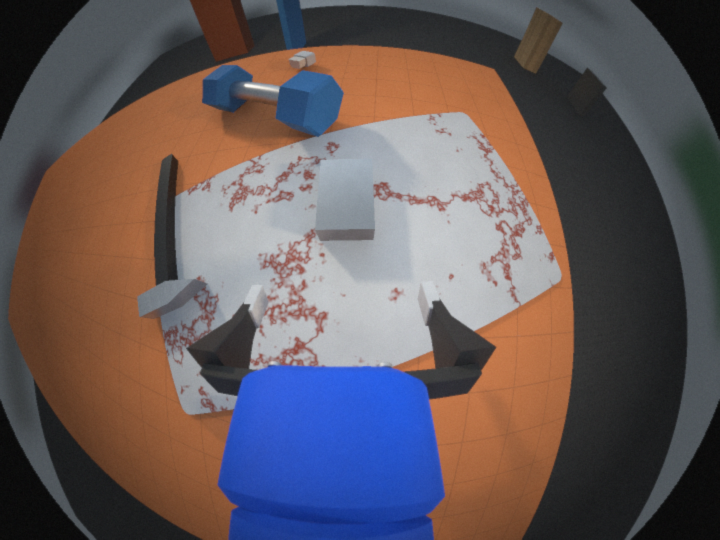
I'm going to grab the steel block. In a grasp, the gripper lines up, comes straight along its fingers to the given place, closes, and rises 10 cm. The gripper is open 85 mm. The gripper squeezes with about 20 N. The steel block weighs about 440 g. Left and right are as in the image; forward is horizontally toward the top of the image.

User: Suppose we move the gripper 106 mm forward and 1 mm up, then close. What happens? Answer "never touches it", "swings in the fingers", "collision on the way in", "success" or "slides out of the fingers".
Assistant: never touches it

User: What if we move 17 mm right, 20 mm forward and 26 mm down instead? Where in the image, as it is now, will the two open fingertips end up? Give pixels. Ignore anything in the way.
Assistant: [306, 271] and [432, 268]

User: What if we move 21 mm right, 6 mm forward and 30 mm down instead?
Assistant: [311, 292] and [436, 288]

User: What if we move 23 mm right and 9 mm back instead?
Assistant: [304, 311] and [458, 306]

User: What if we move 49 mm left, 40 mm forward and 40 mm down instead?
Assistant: [235, 251] and [337, 246]
